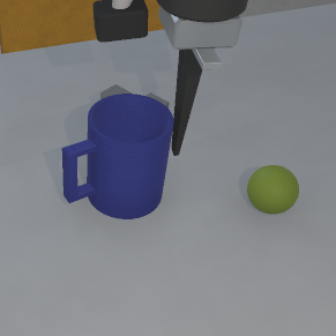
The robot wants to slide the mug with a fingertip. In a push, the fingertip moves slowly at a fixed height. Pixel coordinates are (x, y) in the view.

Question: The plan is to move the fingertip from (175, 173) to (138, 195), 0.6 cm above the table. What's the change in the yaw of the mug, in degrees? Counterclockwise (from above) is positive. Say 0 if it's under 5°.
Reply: -21
